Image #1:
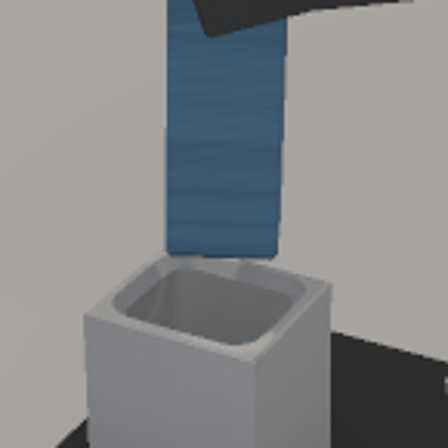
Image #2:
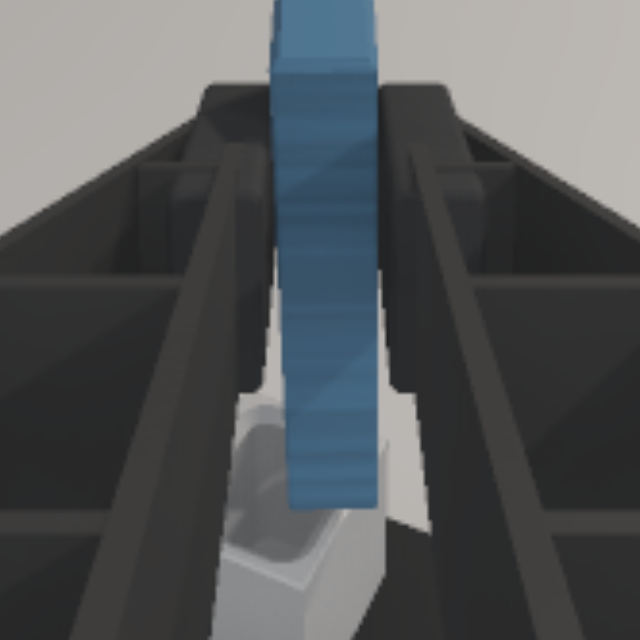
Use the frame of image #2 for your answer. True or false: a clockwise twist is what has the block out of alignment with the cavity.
False

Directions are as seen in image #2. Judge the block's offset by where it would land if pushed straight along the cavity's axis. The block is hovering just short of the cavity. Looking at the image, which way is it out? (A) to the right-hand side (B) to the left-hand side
A

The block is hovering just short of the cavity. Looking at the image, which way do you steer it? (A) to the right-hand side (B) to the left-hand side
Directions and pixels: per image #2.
B

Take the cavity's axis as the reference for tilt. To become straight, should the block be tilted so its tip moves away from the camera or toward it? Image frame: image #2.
It should be tilted so its tip moves toward the camera.

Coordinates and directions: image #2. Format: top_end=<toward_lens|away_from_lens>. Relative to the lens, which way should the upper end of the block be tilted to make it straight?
top_end=away_from_lens

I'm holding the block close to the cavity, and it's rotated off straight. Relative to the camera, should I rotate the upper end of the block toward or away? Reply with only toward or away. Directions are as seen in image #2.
away

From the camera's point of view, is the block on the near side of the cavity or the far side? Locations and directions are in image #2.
The near side.
